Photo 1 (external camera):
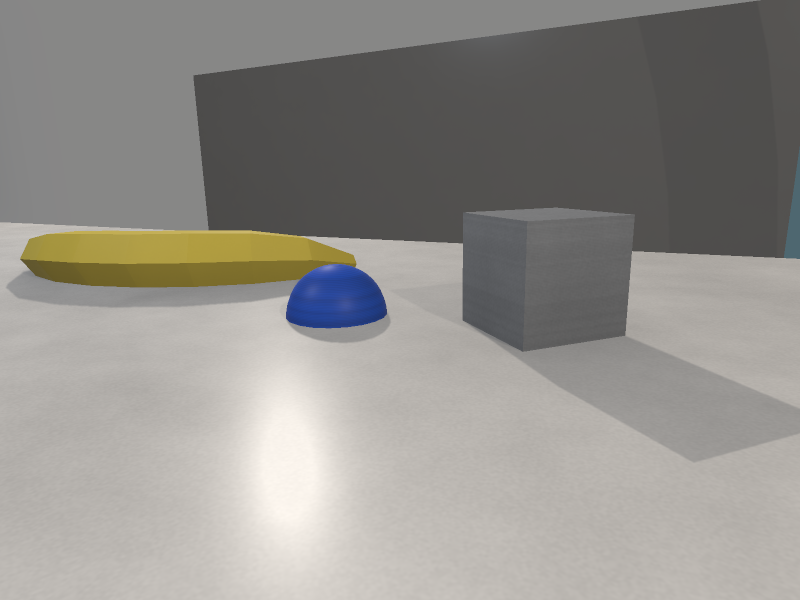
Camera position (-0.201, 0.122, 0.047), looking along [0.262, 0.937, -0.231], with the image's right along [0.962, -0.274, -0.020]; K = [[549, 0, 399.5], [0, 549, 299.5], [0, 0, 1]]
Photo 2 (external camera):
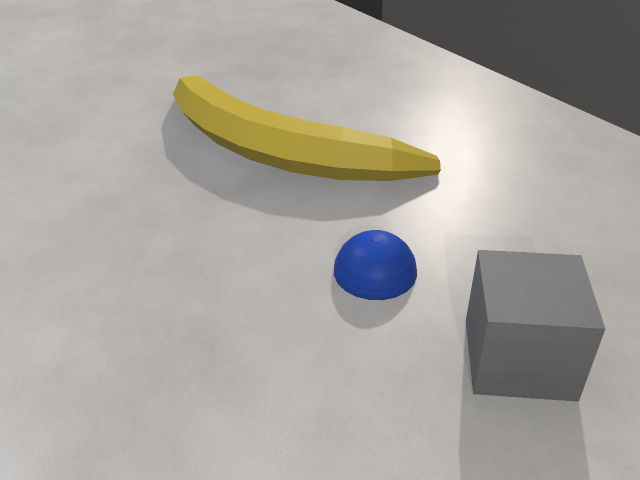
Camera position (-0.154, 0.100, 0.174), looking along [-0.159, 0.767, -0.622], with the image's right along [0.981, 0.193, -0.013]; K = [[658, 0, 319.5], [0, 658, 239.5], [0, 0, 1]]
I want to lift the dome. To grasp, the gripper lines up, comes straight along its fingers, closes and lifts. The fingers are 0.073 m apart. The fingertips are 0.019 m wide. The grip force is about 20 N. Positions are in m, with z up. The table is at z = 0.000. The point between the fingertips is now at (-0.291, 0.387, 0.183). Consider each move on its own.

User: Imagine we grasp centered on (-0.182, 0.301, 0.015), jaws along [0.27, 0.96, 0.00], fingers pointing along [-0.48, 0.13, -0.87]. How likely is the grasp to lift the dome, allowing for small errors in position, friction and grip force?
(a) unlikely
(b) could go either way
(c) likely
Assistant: b

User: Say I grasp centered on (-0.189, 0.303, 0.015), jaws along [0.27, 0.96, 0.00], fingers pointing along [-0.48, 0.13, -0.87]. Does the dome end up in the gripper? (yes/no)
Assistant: no
